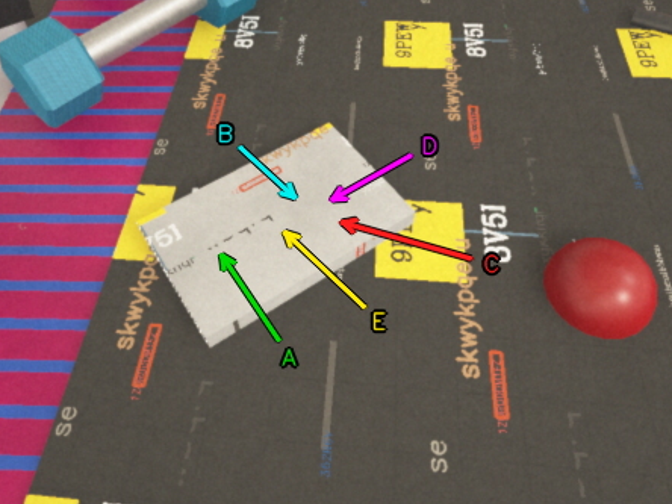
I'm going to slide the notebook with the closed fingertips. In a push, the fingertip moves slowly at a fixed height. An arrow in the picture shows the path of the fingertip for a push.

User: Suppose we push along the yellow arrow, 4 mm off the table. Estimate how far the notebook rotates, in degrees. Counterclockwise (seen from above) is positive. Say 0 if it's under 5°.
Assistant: 0
